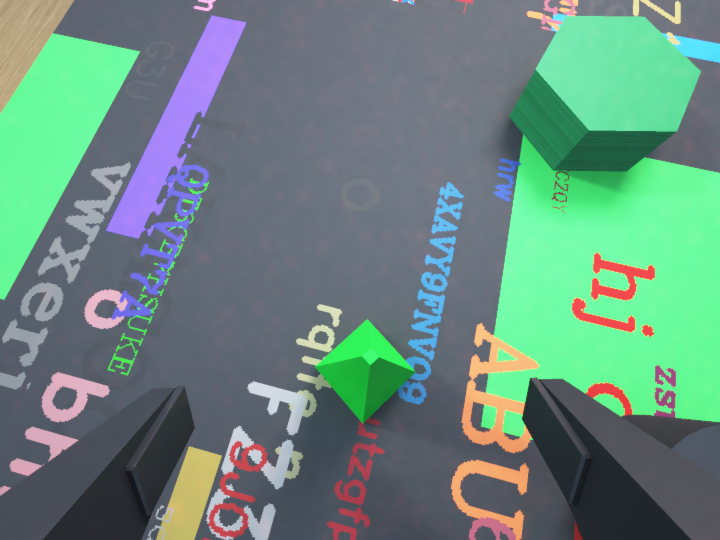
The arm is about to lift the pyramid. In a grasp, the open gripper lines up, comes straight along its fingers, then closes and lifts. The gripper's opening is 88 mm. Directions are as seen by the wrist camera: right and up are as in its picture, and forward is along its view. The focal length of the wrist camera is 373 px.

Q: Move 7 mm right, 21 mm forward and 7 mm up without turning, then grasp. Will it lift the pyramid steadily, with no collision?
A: Yes

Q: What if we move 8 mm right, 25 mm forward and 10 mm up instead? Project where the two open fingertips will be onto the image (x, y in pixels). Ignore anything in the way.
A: (249, 346) and (516, 340)

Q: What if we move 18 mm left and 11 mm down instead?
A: (120, 449) and (455, 440)

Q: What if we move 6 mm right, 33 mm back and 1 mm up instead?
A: (142, 466) and (642, 453)

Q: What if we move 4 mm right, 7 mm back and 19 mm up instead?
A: (196, 340) and (554, 331)
